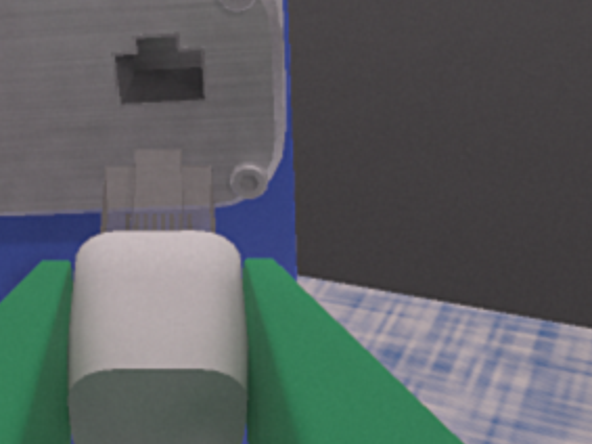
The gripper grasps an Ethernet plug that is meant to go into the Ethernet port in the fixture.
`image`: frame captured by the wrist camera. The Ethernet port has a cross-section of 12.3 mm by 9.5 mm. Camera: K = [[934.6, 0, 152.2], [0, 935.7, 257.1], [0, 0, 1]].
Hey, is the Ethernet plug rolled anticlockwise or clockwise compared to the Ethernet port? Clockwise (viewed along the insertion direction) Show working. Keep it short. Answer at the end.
Across its tip, its midline runs from (106, 188) to (210, 188)
Matched to the Ethernet port, that would run from (107, 192) to (210, 183)
So it's rolled about 6° clockwise
=> Clockwise

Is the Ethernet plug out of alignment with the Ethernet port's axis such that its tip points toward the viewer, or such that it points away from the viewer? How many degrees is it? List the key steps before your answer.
If it were straight, the Ethernet plug would be seen about 27° from end-on
It's seen about 38° from end-on
Its rear end leans 38 - 27 = 11° away from the viewer, so its tip points toward the viewer
=> Toward, 11°

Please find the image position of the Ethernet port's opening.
(160, 77)

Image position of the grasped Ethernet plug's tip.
(158, 188)

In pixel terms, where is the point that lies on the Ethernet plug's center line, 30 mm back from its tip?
(157, 398)

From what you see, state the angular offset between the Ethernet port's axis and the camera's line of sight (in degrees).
20°

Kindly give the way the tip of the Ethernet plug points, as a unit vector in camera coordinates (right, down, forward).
[0.01, -0.67, 0.74]

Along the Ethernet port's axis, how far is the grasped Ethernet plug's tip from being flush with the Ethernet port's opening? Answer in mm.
34.2 mm

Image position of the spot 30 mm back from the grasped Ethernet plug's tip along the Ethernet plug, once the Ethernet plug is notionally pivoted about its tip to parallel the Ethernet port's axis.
(115, 342)

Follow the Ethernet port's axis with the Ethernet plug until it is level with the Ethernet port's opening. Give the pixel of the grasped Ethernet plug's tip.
(187, 84)
